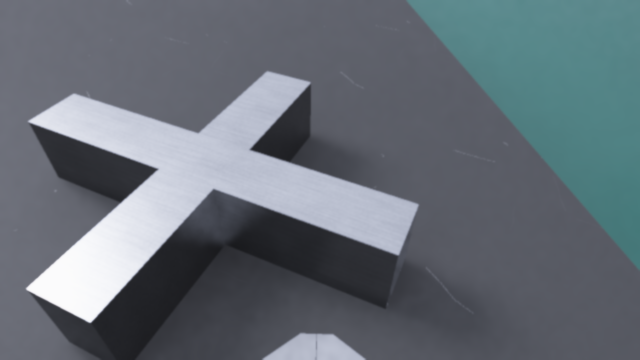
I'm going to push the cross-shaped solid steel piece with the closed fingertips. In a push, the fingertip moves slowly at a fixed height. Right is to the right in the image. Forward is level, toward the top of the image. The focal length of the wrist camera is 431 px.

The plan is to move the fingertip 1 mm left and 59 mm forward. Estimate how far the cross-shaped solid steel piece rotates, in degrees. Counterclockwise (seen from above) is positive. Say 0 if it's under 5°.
15

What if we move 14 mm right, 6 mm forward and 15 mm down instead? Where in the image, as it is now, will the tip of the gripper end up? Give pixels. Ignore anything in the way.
[358, 358]

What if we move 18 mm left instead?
[255, 354]
